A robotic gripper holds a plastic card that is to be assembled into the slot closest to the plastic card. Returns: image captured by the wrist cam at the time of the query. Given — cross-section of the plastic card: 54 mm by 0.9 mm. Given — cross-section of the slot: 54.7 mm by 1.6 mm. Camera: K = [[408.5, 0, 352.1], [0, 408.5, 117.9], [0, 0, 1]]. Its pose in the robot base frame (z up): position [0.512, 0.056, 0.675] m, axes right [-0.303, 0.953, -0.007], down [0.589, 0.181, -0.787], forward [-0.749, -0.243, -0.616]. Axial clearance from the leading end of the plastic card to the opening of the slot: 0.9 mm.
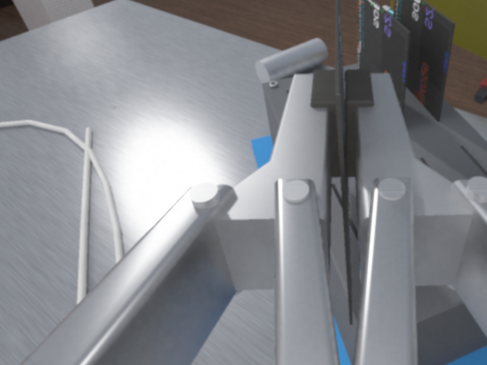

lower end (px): (349, 246)
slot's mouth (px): (357, 235)
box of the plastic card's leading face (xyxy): [346, 190, 352, 320]
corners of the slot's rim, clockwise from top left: (331, 185), (334, 184), (391, 300), (386, 302)
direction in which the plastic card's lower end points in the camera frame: [0.02, 0.77, 0.64]
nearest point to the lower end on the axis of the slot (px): (357, 234)
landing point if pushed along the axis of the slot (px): (349, 247)

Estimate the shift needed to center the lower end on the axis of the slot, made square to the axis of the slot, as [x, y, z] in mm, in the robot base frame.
[-5.7, 1.3, 0.0]

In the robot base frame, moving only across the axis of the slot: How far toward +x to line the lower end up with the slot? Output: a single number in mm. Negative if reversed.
-6

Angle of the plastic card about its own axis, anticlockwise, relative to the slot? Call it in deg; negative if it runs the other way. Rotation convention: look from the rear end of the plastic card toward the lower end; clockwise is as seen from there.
-20

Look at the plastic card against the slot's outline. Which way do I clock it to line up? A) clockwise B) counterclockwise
B

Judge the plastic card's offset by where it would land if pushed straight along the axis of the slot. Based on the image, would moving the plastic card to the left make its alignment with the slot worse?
Yes

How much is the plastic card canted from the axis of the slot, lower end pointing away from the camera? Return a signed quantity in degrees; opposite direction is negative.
2

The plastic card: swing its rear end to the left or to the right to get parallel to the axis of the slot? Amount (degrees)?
1° right

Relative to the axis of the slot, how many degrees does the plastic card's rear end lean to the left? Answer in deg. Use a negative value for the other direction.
1

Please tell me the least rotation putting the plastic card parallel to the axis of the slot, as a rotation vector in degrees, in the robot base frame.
[0, -2, 0]

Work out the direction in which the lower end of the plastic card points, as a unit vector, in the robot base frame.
[-0.03, 0.01, -1.00]

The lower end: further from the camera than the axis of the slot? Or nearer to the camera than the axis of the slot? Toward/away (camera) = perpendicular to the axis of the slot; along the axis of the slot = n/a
nearer

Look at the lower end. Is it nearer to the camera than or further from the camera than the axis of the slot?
nearer
